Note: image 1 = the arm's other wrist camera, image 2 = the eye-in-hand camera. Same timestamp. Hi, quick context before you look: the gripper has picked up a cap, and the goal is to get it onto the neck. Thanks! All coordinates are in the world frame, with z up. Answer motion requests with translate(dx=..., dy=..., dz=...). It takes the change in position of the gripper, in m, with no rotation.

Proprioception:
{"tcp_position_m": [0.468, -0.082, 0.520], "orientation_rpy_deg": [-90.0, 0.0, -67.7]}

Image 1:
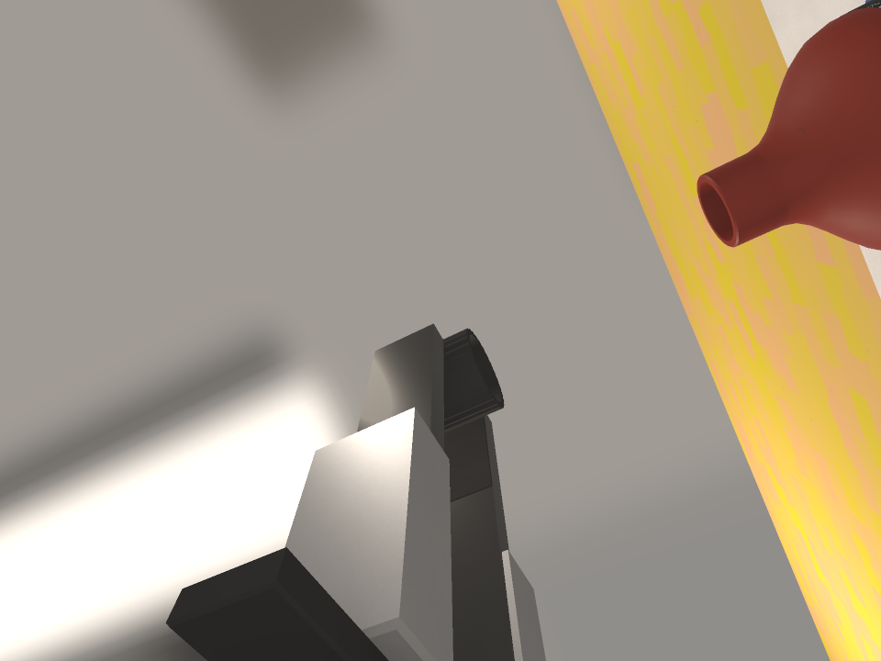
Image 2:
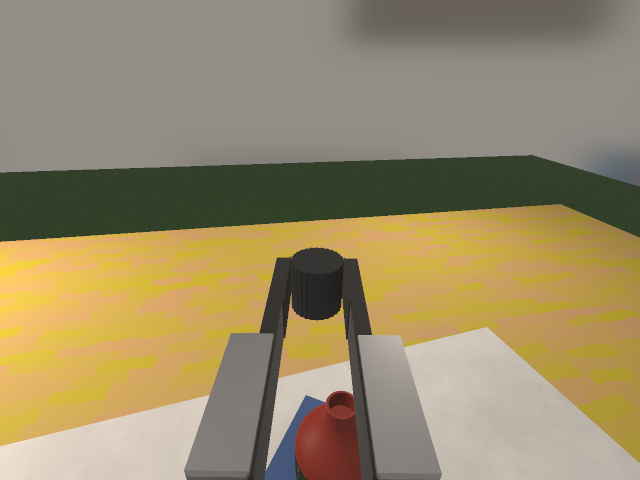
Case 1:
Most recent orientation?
[-90.0, 0.0, -67.7]

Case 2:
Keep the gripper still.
translate(dx=0.000, dy=0.000, dz=0.000)

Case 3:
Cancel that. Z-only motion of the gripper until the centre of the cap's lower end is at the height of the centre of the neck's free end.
translate(dx=0.000, dy=0.000, dz=-0.086)
